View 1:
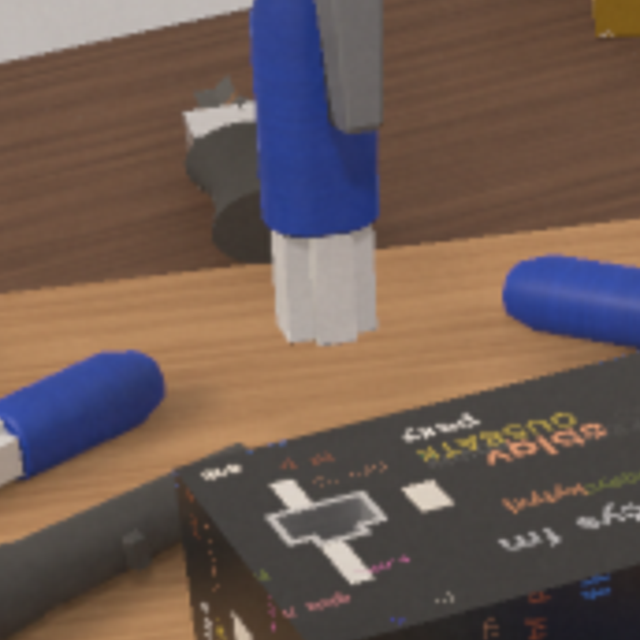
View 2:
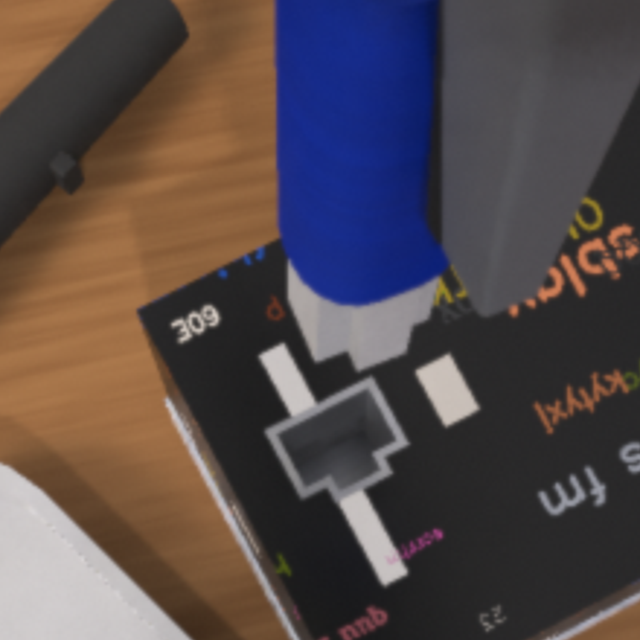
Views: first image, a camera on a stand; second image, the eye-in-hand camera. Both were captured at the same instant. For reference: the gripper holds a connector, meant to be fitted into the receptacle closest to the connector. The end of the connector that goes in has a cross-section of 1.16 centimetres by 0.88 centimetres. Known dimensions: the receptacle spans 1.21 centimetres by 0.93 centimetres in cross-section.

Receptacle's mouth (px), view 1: [326, 518]
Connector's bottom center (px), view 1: [326, 327]
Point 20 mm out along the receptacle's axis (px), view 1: [313, 382]
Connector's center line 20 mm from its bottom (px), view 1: [319, 180]
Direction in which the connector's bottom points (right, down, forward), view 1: [0.04, 0.83, 0.55]
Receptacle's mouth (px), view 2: [336, 437]
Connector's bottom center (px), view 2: [358, 310]
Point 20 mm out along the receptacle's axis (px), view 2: [338, 371]
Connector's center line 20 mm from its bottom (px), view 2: [374, 194]
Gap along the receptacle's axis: 26 mm
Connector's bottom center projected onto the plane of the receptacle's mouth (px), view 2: [352, 407]
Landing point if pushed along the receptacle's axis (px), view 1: [343, 504]
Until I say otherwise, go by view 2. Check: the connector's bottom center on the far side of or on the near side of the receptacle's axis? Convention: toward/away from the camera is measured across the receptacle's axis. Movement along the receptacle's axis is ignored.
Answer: Far side
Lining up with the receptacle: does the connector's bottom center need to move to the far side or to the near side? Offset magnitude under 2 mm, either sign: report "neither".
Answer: Near side
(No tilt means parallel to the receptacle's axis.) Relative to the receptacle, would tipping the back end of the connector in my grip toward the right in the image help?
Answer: No
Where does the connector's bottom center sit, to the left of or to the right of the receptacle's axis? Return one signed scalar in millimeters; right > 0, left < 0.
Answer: 2
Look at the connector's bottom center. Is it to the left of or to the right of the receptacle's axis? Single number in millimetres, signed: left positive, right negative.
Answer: -2
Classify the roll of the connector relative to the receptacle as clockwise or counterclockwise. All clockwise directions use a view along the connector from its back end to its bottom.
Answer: Clockwise
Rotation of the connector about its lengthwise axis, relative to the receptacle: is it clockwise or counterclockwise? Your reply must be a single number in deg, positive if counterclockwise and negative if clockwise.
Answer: -5
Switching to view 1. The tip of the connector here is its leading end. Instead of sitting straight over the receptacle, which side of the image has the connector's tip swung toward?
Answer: Left
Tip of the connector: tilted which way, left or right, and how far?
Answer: 2° to the left
